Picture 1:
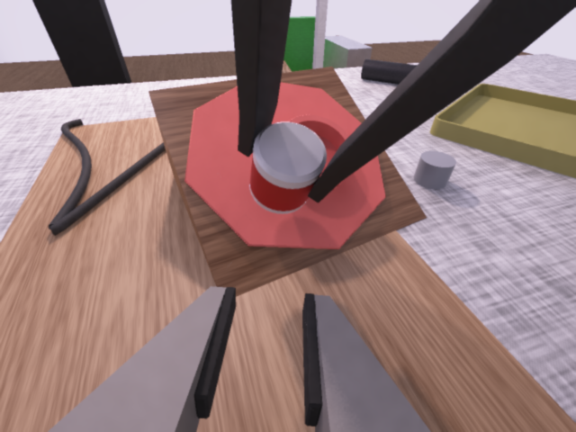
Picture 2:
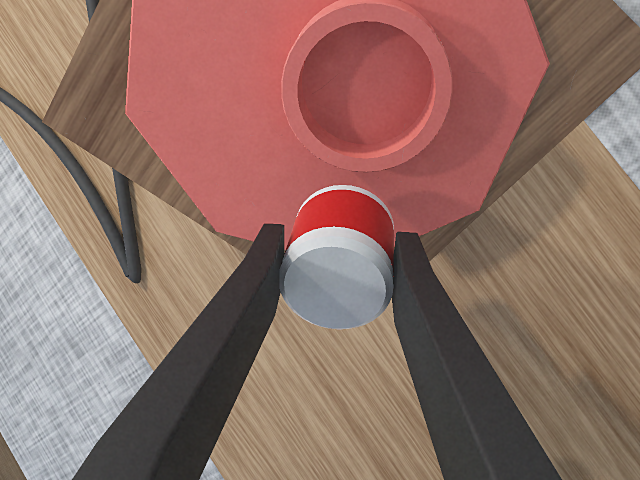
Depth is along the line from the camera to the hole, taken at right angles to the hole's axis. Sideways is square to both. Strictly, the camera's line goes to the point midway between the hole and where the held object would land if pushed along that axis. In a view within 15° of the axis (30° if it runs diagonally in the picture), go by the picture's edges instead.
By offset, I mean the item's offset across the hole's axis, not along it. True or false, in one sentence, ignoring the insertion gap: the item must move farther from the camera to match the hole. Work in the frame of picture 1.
True, it must move farther from the camera.

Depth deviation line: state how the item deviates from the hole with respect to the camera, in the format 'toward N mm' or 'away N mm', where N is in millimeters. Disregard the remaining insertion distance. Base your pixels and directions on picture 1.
toward 41.4 mm

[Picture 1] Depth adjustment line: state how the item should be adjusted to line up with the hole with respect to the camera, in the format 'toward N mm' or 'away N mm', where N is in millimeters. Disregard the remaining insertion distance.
away 41.4 mm

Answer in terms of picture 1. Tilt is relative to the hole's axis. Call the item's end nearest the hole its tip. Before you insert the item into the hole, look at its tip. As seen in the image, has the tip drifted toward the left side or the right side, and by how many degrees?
The right side, 2.3 degrees

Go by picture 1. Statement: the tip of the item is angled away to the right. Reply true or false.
true

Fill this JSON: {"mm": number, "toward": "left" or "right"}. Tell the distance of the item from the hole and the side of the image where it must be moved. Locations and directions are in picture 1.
{"mm": 9.9, "toward": "right"}
